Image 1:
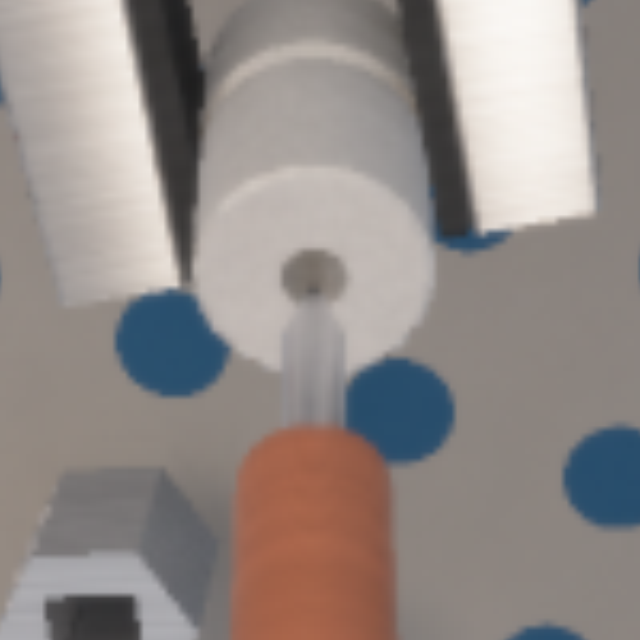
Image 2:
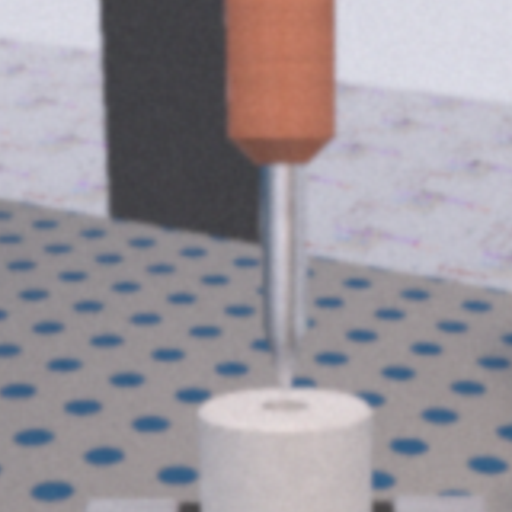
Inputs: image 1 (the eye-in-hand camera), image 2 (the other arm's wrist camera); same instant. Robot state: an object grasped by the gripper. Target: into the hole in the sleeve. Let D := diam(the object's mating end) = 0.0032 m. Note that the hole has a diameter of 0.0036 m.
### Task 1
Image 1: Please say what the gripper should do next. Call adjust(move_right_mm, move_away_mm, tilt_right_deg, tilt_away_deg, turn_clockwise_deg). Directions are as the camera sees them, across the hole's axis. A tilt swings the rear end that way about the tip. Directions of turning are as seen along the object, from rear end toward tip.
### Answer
adjust(0.0, 0.0, 0, 0, 0)
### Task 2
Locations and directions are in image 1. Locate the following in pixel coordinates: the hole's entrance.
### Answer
(314, 278)
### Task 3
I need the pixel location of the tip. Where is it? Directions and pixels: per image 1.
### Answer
(313, 288)
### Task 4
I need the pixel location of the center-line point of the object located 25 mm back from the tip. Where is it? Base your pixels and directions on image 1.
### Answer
(314, 574)
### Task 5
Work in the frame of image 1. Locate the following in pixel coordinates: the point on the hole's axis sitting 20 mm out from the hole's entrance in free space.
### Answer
(314, 496)
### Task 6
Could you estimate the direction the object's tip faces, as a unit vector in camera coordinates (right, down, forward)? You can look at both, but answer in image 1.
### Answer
[-0.04, -0.68, 0.74]
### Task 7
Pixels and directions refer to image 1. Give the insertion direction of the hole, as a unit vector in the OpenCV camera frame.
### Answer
[-0.04, -0.67, 0.74]
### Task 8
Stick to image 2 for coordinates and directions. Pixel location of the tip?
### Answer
(285, 391)
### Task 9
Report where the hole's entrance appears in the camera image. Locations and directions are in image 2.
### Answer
(285, 405)
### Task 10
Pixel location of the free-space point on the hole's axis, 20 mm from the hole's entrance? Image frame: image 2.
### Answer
(282, 126)
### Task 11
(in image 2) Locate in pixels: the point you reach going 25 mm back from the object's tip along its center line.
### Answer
(281, 36)
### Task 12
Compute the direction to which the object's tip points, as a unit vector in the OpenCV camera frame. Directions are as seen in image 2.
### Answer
[0.00, 0.96, 0.27]
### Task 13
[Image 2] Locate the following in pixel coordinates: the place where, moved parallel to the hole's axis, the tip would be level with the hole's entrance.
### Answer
(285, 405)
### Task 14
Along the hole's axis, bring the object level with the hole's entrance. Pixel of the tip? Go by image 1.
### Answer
(313, 278)
